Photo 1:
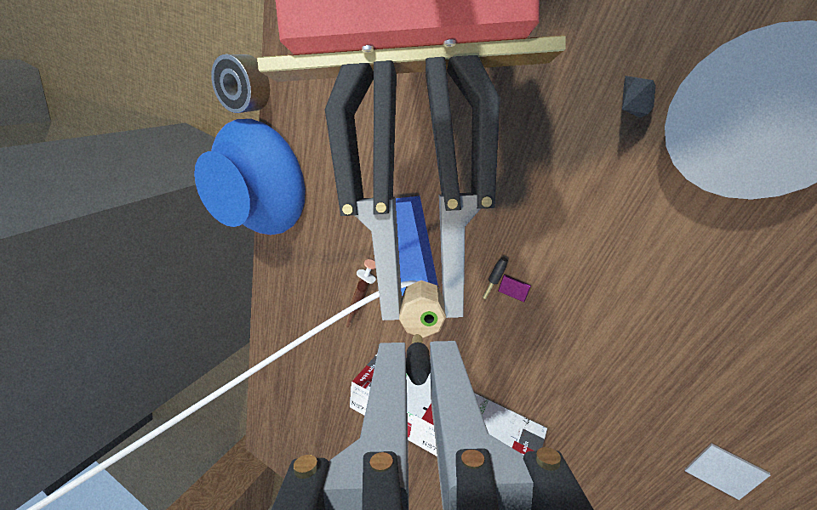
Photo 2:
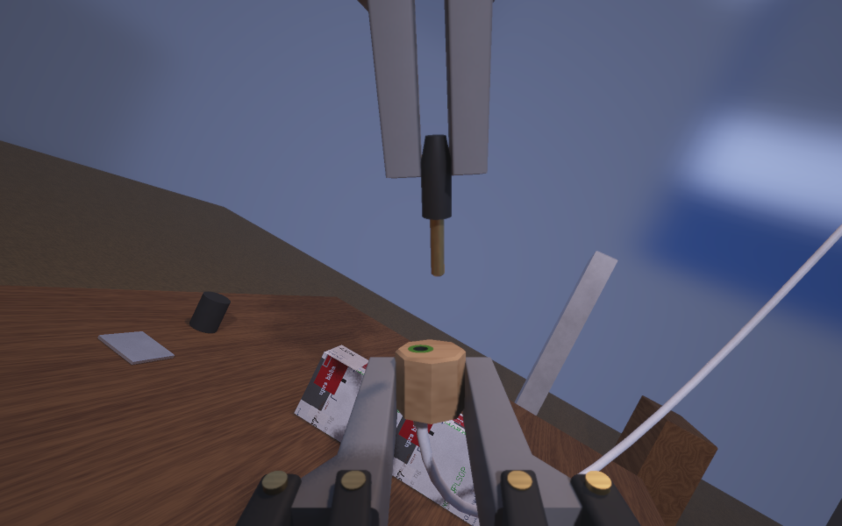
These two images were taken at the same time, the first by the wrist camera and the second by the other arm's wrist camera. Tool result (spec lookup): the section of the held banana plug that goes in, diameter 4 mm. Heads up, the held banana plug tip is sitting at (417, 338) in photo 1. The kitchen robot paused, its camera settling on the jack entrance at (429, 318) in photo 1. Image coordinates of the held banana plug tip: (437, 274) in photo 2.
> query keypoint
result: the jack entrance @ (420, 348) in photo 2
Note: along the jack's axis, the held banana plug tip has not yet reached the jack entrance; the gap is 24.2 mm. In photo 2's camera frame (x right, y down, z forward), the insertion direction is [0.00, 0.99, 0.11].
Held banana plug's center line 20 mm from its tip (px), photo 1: (417, 355)
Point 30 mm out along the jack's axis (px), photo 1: (430, 357)
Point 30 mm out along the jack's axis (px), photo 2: (420, 253)
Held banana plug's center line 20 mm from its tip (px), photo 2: (436, 208)
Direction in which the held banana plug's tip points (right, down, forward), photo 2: [0.03, 0.93, 0.37]
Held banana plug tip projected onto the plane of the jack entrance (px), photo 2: (437, 354)
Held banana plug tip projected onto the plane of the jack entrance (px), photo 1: (417, 309)
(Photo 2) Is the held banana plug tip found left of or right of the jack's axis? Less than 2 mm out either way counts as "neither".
Right
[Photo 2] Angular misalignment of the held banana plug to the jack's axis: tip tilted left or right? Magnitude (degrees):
1° right
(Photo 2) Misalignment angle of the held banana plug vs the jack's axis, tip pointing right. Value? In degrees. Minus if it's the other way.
1
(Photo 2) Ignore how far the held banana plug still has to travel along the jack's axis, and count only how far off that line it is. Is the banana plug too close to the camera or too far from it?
Too close
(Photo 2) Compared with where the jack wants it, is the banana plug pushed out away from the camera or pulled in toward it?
Pulled in
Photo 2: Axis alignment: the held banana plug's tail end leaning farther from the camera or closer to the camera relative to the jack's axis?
Closer
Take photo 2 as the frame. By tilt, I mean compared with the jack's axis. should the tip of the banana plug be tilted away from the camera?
no
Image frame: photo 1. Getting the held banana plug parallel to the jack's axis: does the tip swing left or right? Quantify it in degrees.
1° right
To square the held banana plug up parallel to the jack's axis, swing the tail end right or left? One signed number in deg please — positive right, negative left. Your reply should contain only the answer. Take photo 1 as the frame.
-1
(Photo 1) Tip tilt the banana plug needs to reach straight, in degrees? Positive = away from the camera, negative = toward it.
-16°
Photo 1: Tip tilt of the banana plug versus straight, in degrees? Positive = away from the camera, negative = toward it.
+16°
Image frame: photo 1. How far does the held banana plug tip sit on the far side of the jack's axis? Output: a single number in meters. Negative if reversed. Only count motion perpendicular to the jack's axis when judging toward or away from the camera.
-0.0051
